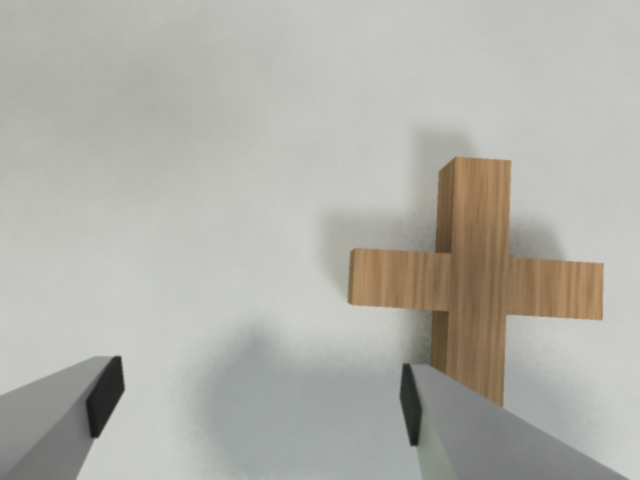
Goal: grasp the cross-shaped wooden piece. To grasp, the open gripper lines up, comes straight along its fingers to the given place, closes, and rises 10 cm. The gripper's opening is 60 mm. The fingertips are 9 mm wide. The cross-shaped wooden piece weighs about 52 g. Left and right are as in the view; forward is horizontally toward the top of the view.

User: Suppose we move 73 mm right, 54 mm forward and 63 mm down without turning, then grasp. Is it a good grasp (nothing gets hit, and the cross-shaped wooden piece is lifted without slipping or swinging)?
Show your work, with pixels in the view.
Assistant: Open fingertips: (405, 182) and (579, 187)
Their height above the table: 38 mm
Way in: clear.
Between the pads: nothing. They close 11 mm short of it.
Answer: No.

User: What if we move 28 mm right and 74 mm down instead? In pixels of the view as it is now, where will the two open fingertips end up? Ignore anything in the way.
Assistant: (275, 337) and (443, 341)

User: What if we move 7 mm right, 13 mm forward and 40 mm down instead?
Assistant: (196, 305) and (401, 310)

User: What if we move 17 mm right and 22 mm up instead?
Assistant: (174, 393) and (514, 402)
